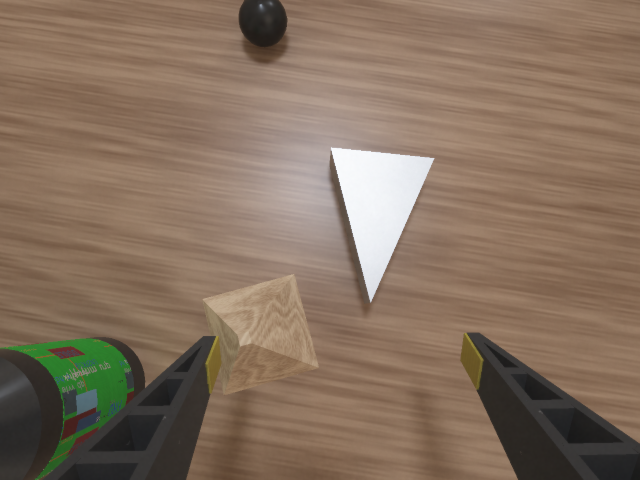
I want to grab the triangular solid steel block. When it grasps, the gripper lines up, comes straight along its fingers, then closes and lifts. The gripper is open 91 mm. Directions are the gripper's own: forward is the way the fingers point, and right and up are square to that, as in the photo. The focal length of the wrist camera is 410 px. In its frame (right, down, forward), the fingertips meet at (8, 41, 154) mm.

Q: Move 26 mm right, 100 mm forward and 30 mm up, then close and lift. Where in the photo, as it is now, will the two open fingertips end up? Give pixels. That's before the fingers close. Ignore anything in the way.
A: (296, 202) and (453, 200)

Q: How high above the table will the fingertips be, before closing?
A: 19 mm

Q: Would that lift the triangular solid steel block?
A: Yes.
